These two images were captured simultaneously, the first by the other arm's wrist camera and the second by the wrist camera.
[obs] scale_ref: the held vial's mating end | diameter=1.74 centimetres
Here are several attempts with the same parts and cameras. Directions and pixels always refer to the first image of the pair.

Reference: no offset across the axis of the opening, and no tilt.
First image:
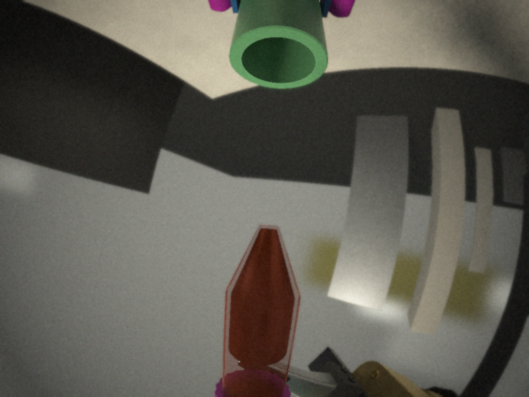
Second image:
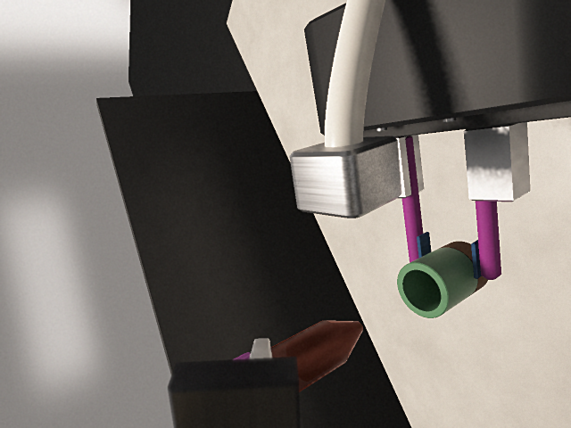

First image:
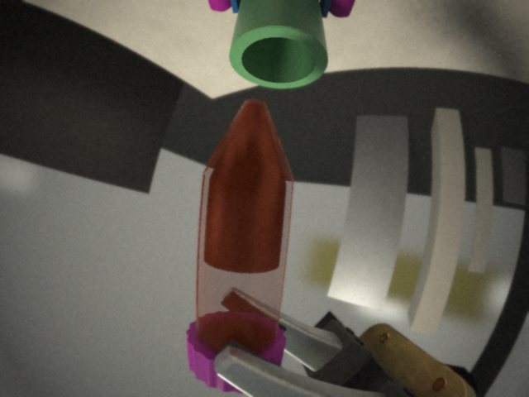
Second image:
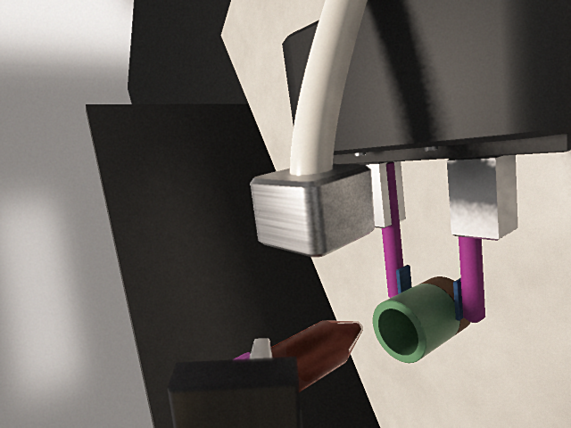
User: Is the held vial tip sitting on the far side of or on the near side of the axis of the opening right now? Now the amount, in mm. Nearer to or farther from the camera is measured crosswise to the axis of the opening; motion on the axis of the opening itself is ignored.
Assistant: 7.8 mm to the near side
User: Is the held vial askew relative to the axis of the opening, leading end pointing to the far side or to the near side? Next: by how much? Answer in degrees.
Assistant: 3° to the near side
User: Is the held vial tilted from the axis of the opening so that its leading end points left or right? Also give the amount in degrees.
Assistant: 0°
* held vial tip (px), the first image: x=255, y=103
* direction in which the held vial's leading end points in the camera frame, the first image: [0.08, -1.00, 0.03]
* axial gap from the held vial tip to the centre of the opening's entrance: 18.6 mm
